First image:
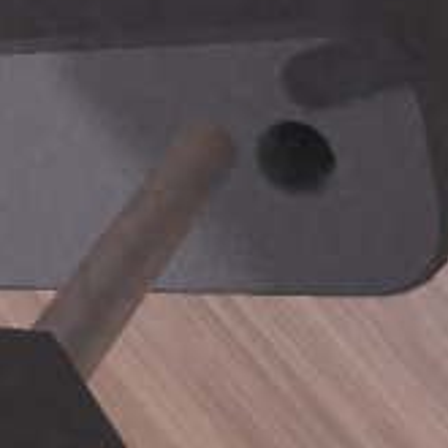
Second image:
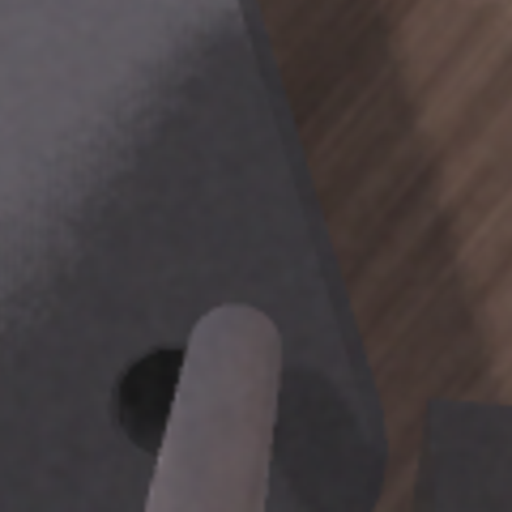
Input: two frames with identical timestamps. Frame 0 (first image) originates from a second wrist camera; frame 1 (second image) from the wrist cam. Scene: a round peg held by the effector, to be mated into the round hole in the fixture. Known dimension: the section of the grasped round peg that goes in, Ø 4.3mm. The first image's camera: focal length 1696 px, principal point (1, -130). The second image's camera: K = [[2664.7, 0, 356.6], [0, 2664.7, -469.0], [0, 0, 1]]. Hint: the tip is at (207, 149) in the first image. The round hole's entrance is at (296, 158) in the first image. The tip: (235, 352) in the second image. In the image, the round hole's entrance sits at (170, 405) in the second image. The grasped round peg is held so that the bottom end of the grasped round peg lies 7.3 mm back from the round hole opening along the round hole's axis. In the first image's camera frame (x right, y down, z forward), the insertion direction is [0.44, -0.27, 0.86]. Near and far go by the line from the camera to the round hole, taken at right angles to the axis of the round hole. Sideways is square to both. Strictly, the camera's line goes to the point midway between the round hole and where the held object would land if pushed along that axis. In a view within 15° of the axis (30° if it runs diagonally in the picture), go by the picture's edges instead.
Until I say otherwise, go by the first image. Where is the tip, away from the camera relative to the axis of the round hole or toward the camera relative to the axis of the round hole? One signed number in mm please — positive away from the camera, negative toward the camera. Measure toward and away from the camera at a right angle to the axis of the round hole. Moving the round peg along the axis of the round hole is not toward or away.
-0.6

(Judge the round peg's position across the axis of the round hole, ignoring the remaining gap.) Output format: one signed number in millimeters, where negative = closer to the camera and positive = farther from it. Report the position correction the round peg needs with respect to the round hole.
0.6

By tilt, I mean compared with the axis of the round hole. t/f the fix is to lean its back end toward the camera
true

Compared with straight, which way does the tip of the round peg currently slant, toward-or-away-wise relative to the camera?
Toward the camera

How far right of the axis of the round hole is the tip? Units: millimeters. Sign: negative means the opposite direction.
-5.1
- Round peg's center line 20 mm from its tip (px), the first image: (85, 318)
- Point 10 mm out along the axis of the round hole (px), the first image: (251, 222)
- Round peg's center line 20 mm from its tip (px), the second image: (210, 482)
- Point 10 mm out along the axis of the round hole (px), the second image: (174, 467)
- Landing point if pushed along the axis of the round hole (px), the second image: (229, 313)
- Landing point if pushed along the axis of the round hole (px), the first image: (241, 107)
